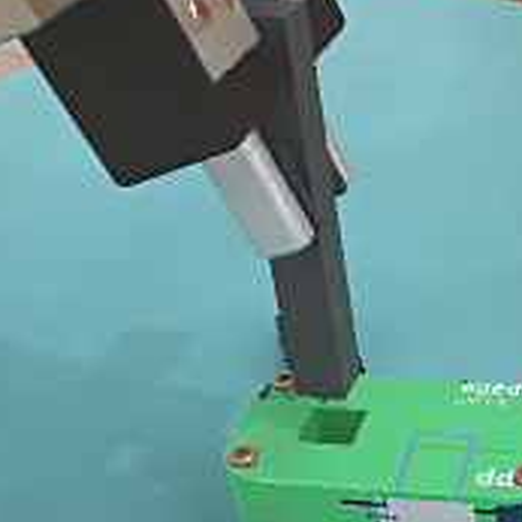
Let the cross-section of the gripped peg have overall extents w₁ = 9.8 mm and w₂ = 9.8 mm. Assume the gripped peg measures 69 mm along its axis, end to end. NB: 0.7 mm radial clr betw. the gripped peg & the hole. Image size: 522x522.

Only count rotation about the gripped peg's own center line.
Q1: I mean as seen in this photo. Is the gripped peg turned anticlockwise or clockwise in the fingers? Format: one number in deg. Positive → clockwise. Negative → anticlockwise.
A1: 0
